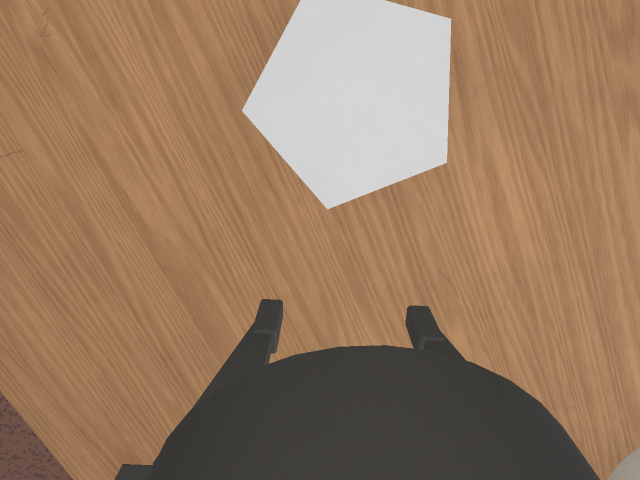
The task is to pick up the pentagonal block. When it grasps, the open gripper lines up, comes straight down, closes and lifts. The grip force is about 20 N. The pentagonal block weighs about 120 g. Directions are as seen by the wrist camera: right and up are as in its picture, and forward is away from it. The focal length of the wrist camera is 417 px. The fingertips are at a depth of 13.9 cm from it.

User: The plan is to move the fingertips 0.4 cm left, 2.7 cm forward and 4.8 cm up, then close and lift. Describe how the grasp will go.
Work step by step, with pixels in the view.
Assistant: Open fingertips: (279, 178) and (382, 182)
Their height above the table: 1.7 cm
Way in: clear.
The fingers overlap it by 2.7 cm from their tips.
They meet a corner or a slope.
That's too steep for friction to hold.
Answer: It slips out as the fingers close.

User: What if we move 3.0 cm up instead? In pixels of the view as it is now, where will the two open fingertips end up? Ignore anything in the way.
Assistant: (282, 220) and (405, 225)

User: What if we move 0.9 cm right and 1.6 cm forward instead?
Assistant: (311, 302) and (421, 307)

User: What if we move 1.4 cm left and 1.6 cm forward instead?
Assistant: (250, 302) and (360, 307)

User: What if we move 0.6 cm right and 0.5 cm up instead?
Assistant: (302, 295) and (425, 300)
